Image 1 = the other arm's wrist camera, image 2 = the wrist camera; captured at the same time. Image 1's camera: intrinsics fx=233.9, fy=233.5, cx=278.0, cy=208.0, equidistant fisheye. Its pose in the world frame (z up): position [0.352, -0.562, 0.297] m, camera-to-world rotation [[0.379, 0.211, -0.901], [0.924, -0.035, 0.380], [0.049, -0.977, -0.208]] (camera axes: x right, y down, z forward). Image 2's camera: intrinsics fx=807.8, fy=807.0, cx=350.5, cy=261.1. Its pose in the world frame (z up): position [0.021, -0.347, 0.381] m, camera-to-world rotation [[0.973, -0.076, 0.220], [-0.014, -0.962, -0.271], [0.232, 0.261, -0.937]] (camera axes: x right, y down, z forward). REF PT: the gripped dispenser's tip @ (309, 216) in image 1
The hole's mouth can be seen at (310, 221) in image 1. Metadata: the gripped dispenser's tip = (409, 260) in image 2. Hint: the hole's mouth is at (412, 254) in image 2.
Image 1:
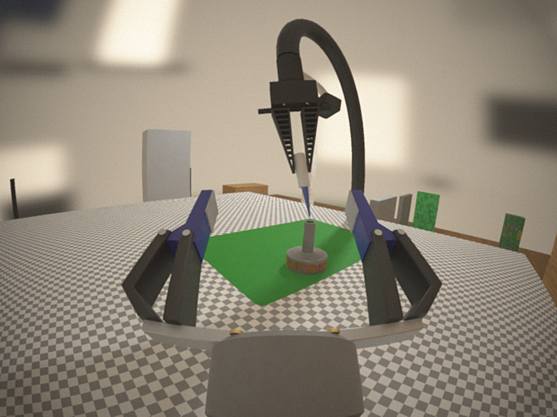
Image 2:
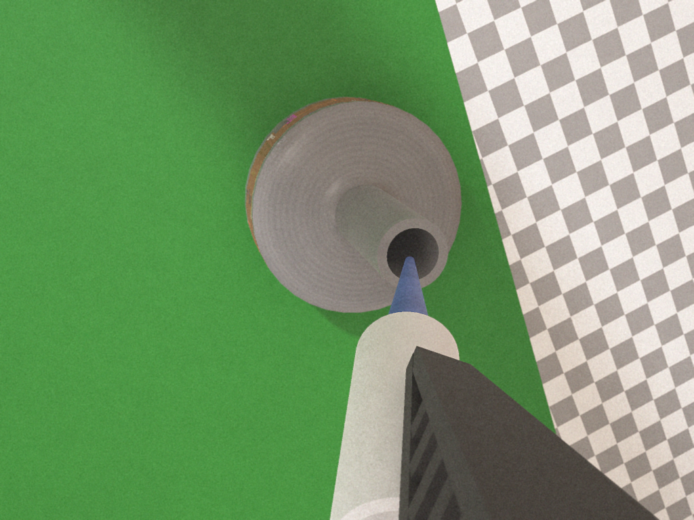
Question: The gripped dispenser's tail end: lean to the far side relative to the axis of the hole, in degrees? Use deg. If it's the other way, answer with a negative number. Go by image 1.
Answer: +13

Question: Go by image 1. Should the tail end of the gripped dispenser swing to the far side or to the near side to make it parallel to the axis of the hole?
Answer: Near side

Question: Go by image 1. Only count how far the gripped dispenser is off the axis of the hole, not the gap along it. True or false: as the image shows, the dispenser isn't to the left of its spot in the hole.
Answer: False

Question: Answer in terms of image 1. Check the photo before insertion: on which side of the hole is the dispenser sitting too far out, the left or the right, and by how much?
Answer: The left, 1.0 mm

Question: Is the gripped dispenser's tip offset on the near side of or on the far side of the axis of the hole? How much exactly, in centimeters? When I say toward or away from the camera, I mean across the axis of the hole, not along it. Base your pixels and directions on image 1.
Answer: 0.28 cm to the far side

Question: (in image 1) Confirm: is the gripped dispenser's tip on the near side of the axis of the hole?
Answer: No

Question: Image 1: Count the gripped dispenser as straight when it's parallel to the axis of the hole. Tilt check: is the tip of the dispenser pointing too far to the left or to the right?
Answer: right
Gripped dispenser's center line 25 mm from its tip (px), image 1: (306, 199)
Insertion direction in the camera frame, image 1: [-0.05, 0.98, 0.21]
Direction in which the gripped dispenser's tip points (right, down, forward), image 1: [0.17, 0.99, -0.04]
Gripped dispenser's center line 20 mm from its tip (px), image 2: (408, 298)
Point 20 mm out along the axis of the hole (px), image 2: (442, 279)
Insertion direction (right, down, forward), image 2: [-0.23, -0.26, 0.94]
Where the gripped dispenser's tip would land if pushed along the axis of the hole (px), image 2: (400, 253)
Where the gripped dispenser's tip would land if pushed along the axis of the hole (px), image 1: (309, 221)

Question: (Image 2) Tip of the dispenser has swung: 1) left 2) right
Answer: 2
